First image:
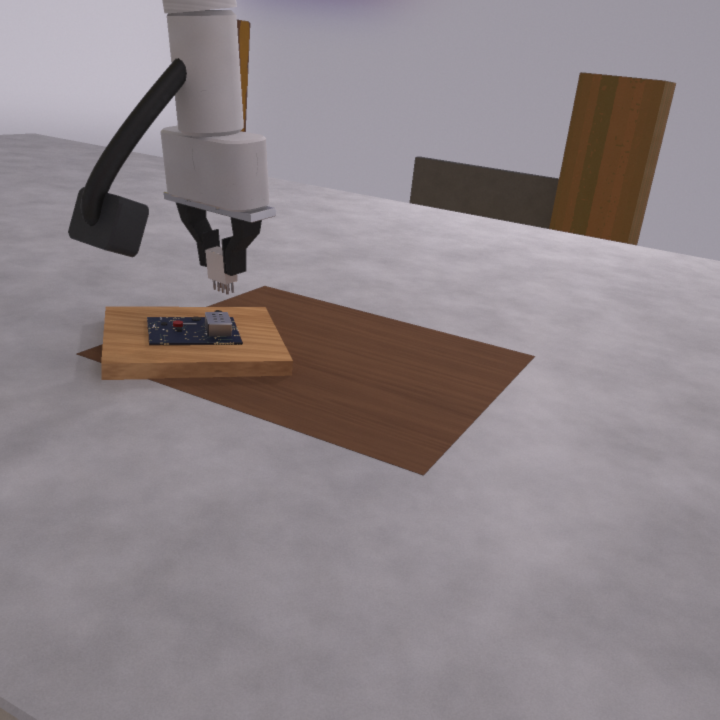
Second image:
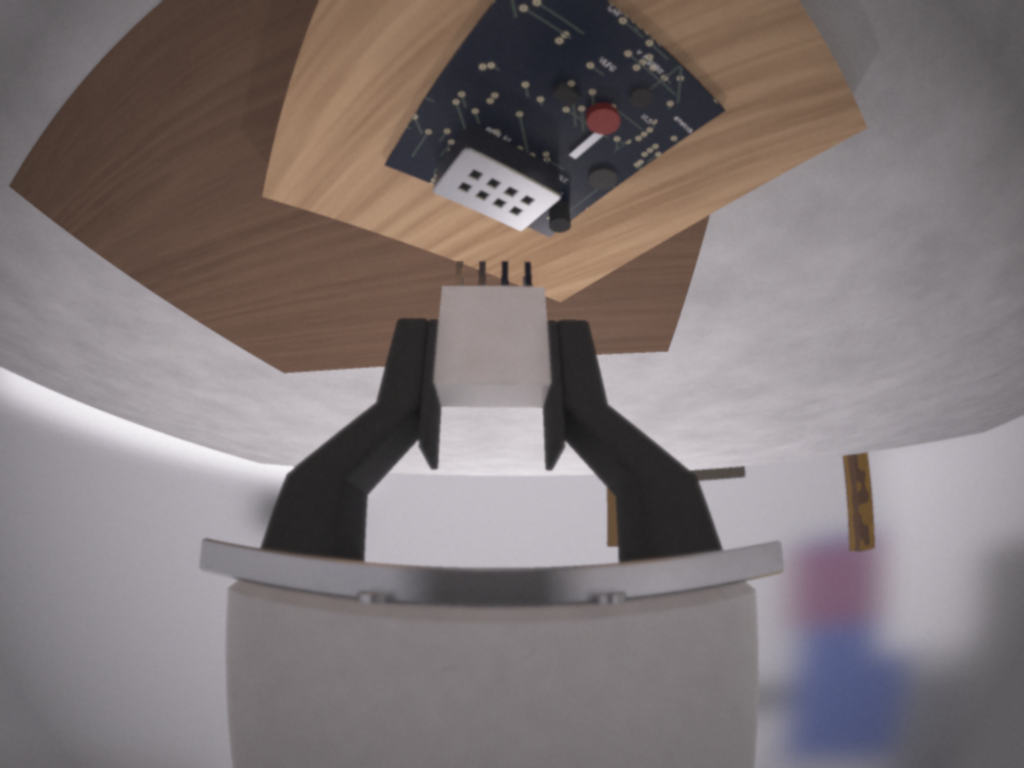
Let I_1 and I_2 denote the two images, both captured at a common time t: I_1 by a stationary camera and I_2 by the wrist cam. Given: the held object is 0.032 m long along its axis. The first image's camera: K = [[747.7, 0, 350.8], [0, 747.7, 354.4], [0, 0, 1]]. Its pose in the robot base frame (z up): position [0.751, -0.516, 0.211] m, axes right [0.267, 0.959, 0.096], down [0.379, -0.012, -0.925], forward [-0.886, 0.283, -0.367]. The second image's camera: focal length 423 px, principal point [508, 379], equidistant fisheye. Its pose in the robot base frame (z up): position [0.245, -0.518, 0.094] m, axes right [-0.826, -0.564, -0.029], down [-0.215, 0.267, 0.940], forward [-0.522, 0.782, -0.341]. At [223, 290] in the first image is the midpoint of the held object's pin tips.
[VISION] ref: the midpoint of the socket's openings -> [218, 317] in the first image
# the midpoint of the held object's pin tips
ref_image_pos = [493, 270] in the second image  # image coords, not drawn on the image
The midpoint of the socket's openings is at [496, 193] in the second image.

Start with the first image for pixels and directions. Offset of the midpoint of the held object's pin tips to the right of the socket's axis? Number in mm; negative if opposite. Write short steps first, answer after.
Leading end at [223, 290], socket at [218, 317]
Gap along the axis ≈ 20.5 mm
Pushed straight in, it lands at [222, 316]
Its miss has a component of 4.5 px right
Scale that way ≈ 1.32 px/mm
Offset = 4.5 / 1.32 = 3.4 mm
=> 3.4
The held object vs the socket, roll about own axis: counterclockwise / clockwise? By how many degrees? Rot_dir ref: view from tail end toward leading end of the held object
32° counterclockwise
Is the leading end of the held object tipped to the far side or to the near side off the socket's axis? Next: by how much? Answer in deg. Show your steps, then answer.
If it were straight, the held object would be seen about 73° from end-on
It's seen about 70° from end-on
Its tail end leans 73 - 70 = 3° to the near side, so its leading end points to the far side
=> 3° to the far side
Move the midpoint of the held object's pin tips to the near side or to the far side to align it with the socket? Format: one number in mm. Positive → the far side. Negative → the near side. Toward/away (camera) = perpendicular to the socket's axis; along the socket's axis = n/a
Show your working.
The first image: leading end at [223, 290], socket at [218, 317]
The second image: leading end at [493, 270], socket at [496, 193]
Let g be the gap along the axis, d the offset away from the first image's camera, and s the offset to the right in the first image
s ≈ 3.4 mm
In the first image it looks 20.4 mm out along the axis: 0.94 g + 0.33 d = 20.4
In the second image it looks 0.3 mm across the axis (right is positive): 0.79 d - 0.61 s = 0.3
Solving: g = 20.6 mm, d = 3.0 mm
=> -3.0
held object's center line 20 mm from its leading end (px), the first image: [221, 265]
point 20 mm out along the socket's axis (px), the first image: [219, 292]
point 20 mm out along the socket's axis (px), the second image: [492, 256]
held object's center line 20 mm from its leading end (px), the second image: [492, 344]
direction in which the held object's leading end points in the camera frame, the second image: [-0.01, -0.89, 0.45]
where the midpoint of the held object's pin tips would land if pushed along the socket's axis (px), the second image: [497, 206]
